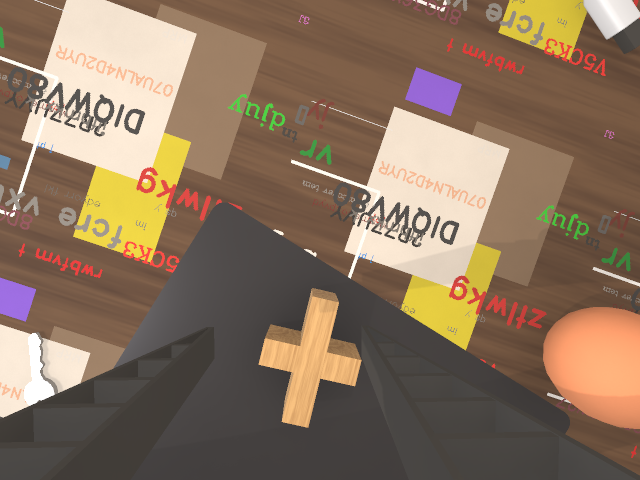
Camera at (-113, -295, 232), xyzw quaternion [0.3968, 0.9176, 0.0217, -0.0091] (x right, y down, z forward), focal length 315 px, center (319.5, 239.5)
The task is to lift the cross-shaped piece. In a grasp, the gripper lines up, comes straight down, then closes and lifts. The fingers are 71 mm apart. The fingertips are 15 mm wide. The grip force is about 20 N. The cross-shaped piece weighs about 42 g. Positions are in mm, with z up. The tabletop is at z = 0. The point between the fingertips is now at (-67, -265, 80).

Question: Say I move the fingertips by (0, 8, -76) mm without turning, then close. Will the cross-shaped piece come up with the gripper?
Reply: Yes.

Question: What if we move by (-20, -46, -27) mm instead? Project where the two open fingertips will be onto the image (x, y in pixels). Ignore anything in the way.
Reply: (192, 244) and (319, 244)

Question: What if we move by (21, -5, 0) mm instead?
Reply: (177, 367) and (325, 365)

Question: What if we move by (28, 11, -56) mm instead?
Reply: (222, 355) and (330, 354)

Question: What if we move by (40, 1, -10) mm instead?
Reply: (168, 392) and (306, 390)

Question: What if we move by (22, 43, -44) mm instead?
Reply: (262, 390) and (375, 388)

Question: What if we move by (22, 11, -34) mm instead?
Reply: (221, 361) and (341, 360)

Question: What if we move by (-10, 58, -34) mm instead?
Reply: (316, 375) and (434, 373)

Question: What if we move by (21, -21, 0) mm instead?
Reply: (151, 344) and (300, 343)
